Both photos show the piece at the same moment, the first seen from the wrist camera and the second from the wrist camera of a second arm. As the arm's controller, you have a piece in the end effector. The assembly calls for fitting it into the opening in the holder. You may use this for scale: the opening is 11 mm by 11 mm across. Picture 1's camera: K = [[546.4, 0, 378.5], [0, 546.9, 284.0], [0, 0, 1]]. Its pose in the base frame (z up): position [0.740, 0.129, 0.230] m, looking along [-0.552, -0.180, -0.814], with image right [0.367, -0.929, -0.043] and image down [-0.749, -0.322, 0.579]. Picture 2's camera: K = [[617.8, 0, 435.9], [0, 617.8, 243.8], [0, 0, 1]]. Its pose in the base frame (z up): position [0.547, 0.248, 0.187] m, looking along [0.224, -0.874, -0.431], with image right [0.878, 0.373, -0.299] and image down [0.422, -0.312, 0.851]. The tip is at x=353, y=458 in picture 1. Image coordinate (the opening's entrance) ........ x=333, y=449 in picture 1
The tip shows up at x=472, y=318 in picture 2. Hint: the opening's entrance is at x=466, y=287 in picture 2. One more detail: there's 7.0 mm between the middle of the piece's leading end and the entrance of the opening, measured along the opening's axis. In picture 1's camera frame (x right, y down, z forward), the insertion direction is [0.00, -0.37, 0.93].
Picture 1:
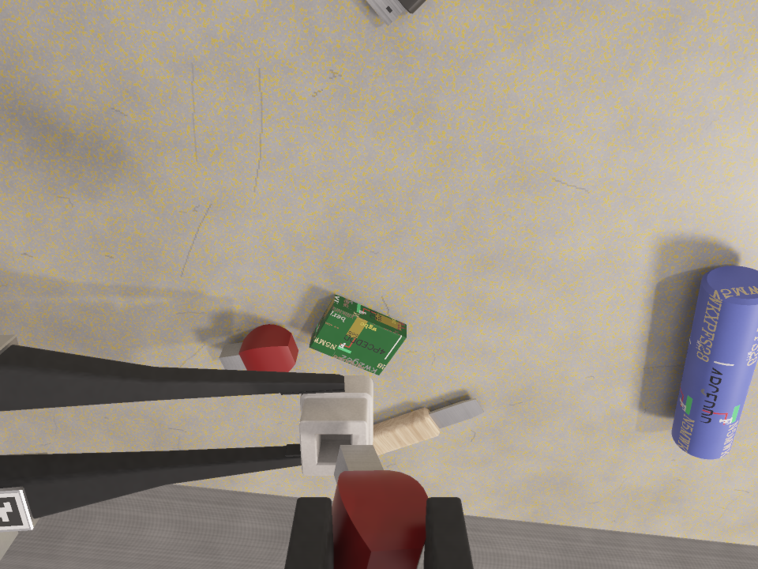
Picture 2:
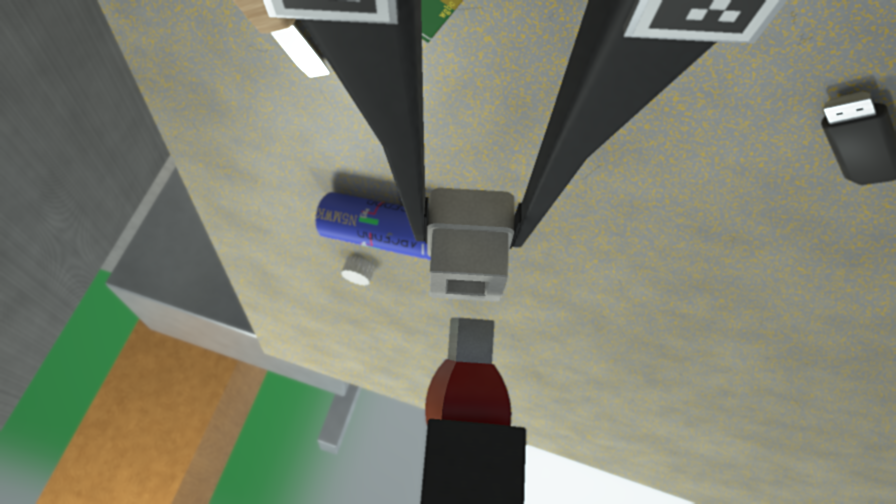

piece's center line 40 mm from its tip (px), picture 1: x=392, y=566
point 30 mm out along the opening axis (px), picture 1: x=325, y=522
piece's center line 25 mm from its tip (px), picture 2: x=466, y=407
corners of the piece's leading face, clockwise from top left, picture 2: x=451, y=317, x=459, y=317, x=493, y=320, x=483, y=320
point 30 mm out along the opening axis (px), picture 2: x=462, y=394
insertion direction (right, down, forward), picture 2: [0.06, -0.91, 0.41]
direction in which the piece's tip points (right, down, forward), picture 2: [0.07, -0.99, 0.14]
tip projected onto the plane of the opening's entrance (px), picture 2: x=472, y=295
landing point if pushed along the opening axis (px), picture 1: x=354, y=443

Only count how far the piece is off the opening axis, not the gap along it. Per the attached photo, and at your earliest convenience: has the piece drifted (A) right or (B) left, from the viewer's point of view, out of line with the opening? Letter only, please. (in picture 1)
A

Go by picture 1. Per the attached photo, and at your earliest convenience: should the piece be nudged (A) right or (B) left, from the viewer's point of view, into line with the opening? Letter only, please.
B

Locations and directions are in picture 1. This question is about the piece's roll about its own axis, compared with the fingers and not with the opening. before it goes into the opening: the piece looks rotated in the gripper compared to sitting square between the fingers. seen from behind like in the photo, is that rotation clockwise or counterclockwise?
clockwise

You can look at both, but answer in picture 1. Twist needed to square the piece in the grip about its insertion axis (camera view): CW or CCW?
CCW

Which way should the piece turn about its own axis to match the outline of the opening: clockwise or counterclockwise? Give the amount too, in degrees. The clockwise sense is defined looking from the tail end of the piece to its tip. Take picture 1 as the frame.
counterclockwise, 12°

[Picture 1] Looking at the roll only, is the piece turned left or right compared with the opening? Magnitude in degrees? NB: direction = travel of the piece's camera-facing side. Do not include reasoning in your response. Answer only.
right, 12°

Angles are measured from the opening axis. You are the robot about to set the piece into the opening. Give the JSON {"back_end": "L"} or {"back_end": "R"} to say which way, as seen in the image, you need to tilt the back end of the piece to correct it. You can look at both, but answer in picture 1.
{"back_end": "L"}

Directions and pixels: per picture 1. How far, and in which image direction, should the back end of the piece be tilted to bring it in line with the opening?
16° to the left

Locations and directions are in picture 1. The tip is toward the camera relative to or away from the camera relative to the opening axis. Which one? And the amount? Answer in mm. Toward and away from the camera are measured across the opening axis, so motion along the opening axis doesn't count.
toward, 2.8 mm

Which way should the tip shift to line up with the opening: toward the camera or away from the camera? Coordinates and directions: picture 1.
away

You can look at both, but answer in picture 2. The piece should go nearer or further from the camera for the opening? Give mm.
Nearer, 6.5 mm.

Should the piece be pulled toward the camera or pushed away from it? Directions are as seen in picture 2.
pulled

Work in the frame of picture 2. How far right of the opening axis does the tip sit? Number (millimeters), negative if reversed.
1.9

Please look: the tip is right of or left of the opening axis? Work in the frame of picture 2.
right
